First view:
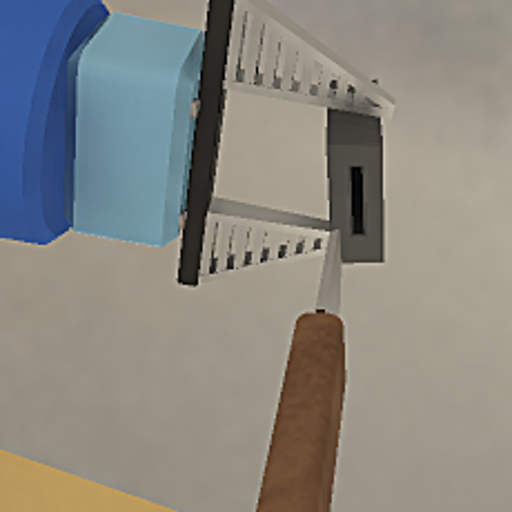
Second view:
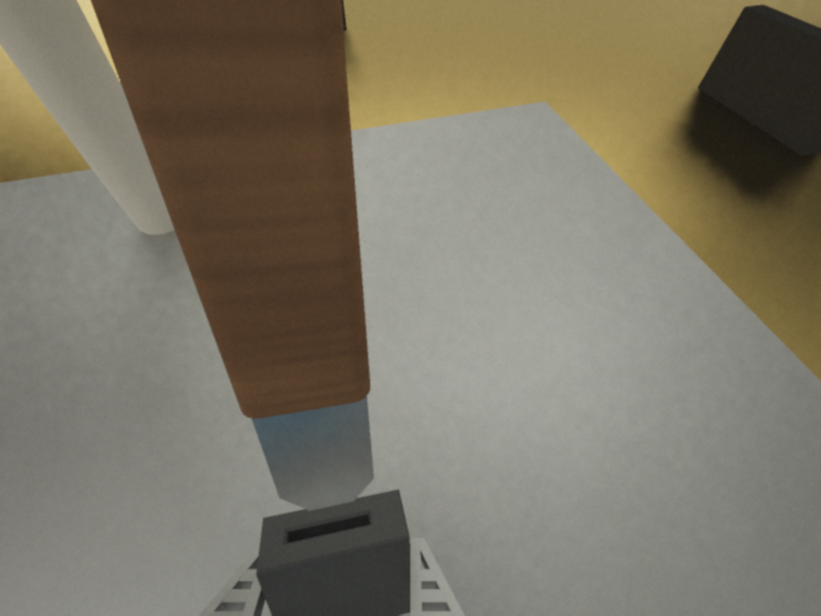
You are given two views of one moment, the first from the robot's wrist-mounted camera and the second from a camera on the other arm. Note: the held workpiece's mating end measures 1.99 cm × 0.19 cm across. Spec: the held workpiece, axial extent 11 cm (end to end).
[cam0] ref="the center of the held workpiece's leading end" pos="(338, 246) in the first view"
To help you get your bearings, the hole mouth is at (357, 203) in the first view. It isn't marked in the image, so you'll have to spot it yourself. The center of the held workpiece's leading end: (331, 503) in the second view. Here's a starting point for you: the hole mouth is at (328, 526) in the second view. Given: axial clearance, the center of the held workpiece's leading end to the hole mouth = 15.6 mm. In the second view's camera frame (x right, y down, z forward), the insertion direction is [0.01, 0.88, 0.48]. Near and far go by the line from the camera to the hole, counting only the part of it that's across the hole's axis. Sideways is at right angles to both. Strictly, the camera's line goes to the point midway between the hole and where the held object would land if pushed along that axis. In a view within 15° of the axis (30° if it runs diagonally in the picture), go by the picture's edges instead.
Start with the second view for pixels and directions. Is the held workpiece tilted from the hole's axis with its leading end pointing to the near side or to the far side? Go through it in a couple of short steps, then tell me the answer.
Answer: If it were straight, the held workpiece would be seen about 35° from end-on
It's seen about 30° from end-on
Its rear end leans 35 - 30 = 5° to the near side, so its leading end points to the far side
Answer: far side

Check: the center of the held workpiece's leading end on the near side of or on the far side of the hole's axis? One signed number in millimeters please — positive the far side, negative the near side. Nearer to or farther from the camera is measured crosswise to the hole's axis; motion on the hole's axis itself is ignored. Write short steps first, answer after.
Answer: The second view: leading end at (331, 503), hole at (328, 526)
The first view: leading end at (338, 246), hole at (357, 203)
Let g be the gap along the axis, d the offset away from the second view's camera, and s the offset to the right in the second view
s ≈ 1.6 mm
In the second view it looks 4.1 mm out along the axis: 0.54 g + 0.84 d - 0.01 s = 4.1
In the first view it looks -4.9 mm across the axis (right is positive): 0.99 d + 0.12 s = -4.9
Solving: g = 15.6 mm, d = -5.1 mm
Answer: -5.1

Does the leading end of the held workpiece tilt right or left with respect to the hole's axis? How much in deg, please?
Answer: 1 deg right
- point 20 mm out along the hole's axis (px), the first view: (359, 249)
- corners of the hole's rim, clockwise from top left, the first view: (350, 168), (362, 168), (363, 235), (352, 236)
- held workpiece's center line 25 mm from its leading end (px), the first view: (327, 314)
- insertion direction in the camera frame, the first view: [-0.04, -0.52, 0.85]
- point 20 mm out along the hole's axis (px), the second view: (318, 474)
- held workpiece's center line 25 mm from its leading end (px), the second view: (317, 433)
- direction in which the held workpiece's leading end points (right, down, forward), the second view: [0.00, 0.83, 0.56]
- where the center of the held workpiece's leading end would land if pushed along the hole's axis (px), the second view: (338, 543)
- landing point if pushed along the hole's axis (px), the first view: (338, 210)

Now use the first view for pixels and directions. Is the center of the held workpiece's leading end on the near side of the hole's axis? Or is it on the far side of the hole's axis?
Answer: far side

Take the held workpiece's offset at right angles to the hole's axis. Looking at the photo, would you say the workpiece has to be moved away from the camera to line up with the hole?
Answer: No
